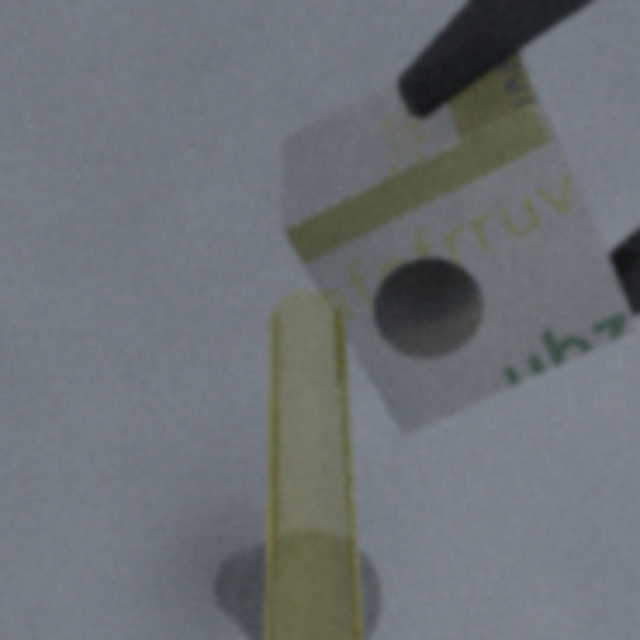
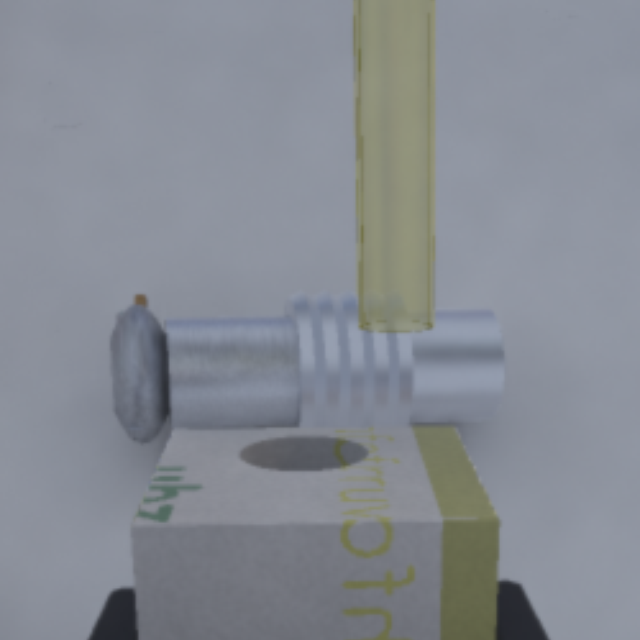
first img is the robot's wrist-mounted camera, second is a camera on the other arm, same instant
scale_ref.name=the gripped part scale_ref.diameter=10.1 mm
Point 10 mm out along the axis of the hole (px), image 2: (302, 373)
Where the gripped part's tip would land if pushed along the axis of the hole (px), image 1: (306, 279)
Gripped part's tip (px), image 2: (396, 326)
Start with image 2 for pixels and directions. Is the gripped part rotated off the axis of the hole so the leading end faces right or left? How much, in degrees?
1° right
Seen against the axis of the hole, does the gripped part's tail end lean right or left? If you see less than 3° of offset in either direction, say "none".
none
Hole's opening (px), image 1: (428, 309)
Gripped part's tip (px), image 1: (307, 323)
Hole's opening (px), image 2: (303, 452)
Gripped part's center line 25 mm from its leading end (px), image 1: (309, 421)
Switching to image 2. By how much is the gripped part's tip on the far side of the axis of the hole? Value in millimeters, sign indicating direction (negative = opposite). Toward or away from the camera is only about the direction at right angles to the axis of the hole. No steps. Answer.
13.8
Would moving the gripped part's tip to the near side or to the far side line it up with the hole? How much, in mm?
13.8 mm to the near side
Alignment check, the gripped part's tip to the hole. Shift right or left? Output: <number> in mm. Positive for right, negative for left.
-12.0
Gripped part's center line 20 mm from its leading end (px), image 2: (395, 169)
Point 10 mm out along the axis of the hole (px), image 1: (433, 342)
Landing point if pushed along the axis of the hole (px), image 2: (395, 424)
